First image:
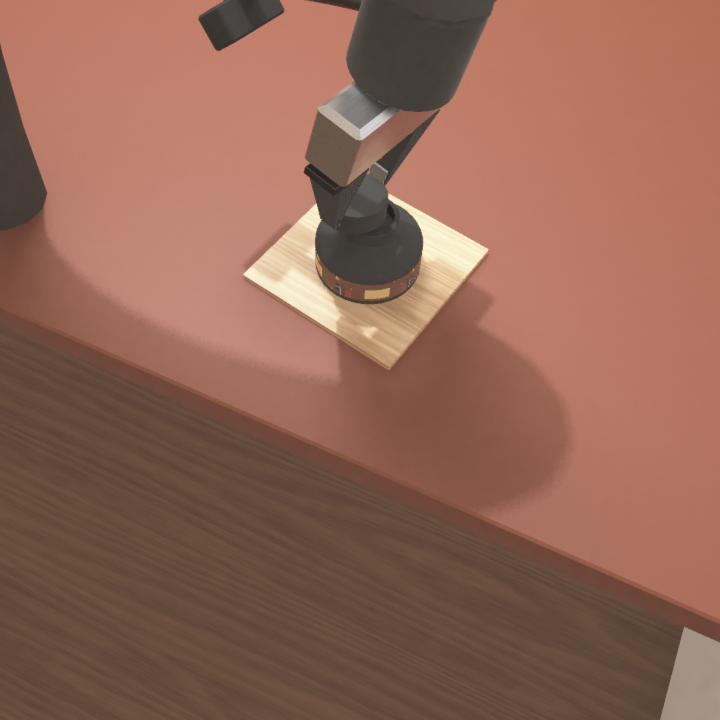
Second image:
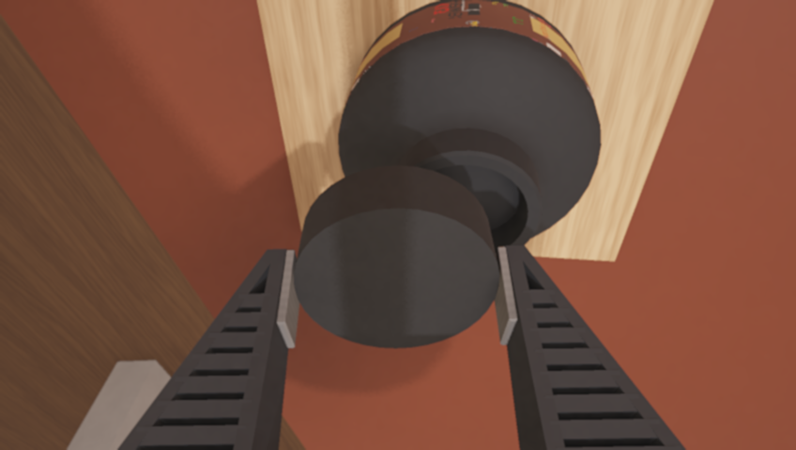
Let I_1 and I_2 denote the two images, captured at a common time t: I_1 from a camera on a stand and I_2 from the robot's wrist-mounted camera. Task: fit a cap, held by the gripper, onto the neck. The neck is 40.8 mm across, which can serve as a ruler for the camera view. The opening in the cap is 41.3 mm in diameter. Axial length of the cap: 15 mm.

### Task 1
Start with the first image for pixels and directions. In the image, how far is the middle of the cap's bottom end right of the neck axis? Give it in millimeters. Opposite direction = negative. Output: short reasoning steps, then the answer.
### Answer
Leading end at (352, 210), neck at (371, 214)
Gap along the axis ≈ 15.7 mm
Pushed straight on, it lands at (352, 226)
Its miss has a component of 18.0 px left
Scale that way ≈ 1.44 px/mm
Offset = 18.0 / 1.44 = 12.5 mm
Answer: -12.5
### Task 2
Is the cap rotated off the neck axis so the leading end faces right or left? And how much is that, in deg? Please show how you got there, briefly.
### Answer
Leading end at (352, 210)
10 mm back along its center line: (354, 199)
If it were straight, that would be at (353, 200)
The difference has a component of 0.7 px right
At about 1.5 px/mm, that's 0.7 / 1.5 = 0.5 mm
Its tail end leans asin(0.5 / 10) = 3° that way, so its leading end points left
Answer: 3° left
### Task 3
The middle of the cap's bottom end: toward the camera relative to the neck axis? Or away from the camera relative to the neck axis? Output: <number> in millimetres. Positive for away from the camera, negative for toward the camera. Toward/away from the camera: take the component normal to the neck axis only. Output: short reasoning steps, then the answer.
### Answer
The first image: leading end at (352, 210), neck at (371, 214)
The second image: leading end at (396, 241), neck at (464, 215)
Let g be the gap along the axis, d the offset away from the first image's camera, and s the offset to the right in the first image
s ≈ -12.5 mm
In the first image it looks 1.7 mm out along the axis: 0.67 g + 0.75 d + 0.01 s = 1.7
In the second image it looks 6.6 mm out along the axis: 0.66 g - 0.38 d + 0.65 s = 6.6
Solving: g = 15.7 mm, d = -11.6 mm
Answer: -11.6
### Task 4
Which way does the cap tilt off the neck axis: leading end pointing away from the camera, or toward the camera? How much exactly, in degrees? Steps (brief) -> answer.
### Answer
If it were straight, the cap would be seen about 42° from end-on
It's seen about 48° from end-on
Its tail end leans 48 - 42 = 6° away from the camera, so its leading end points toward the camera
Answer: 6° toward
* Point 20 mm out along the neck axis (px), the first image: (372, 194)
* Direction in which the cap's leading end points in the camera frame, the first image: [-0.09, 0.62, 0.78]
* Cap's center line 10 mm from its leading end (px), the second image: (396, 271)
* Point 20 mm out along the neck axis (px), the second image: (463, 270)
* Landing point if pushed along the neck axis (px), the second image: (402, 200)
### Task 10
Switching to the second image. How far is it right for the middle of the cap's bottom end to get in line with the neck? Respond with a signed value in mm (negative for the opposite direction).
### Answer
16.7
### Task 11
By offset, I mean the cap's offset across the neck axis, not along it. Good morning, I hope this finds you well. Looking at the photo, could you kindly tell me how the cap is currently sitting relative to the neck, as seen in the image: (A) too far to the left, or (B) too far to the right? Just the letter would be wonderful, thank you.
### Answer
A
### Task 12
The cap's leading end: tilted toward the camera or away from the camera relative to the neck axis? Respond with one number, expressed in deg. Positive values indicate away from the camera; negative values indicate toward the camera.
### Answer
1
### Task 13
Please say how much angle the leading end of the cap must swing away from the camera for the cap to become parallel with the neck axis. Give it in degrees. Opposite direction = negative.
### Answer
-1
